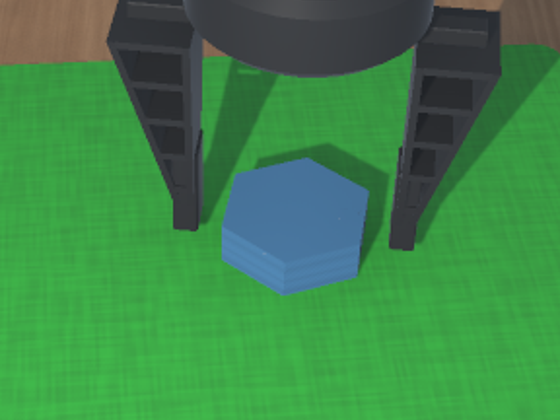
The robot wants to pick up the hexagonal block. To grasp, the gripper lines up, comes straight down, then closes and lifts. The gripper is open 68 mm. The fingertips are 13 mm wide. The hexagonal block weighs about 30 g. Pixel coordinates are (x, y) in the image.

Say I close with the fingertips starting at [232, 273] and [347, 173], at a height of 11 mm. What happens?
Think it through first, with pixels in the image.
Way in: clear.
The fingers overlap it by 5 mm from their tips.
Width at the pads: 48 mm
Once gripped, the pads press on it head-on.
Weight: about 30 g
Center of mass: [295, 225], 0 mm horizontally from the middle of where it's gripped
The pads can hold that.
Answer: It's held firmly, and lifts cleanly.
